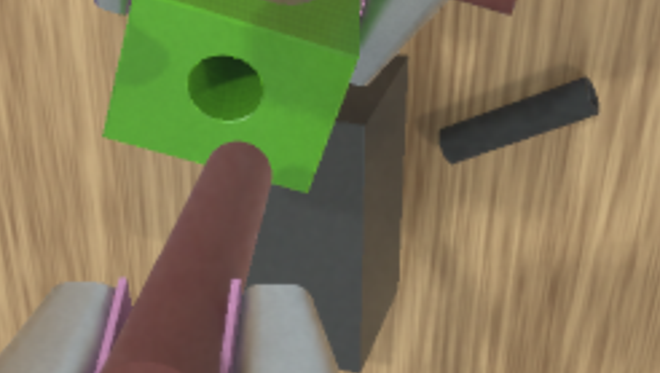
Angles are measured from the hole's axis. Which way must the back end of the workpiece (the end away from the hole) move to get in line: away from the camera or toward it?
Away from the camera
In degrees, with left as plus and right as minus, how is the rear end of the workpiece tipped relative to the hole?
+3°
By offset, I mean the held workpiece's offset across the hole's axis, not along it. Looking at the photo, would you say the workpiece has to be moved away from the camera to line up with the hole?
Yes
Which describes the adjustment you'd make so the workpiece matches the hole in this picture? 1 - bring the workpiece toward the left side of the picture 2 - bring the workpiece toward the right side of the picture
1
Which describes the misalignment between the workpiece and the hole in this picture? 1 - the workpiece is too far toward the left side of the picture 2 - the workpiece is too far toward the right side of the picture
2
